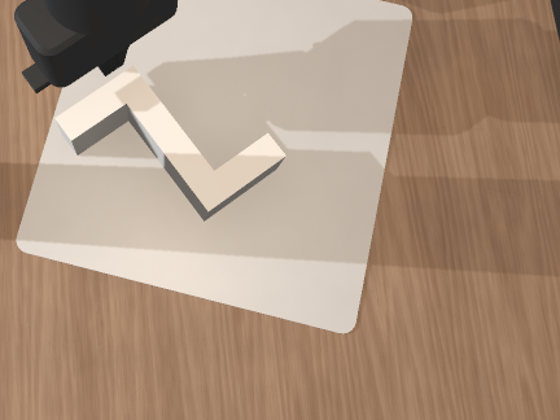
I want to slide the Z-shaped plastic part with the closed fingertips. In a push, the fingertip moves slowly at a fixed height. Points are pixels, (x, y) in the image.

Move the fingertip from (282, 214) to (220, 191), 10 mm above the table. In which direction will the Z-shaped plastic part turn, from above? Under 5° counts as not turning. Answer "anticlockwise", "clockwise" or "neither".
neither
